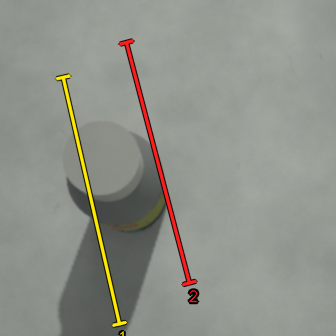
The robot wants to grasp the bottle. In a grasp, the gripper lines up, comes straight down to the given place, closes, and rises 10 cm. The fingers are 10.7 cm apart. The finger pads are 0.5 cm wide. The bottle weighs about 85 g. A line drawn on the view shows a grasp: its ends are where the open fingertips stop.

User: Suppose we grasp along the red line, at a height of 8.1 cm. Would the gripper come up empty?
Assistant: Yes.
